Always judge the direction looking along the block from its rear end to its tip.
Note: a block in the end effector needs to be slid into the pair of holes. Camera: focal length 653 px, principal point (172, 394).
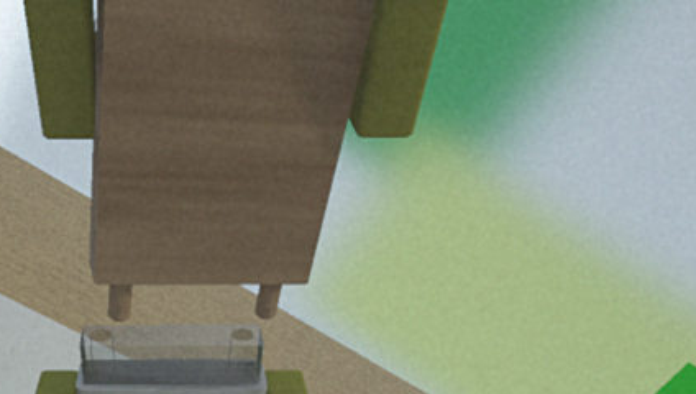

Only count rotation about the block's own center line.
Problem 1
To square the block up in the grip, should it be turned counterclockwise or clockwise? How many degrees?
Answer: 12° clockwise
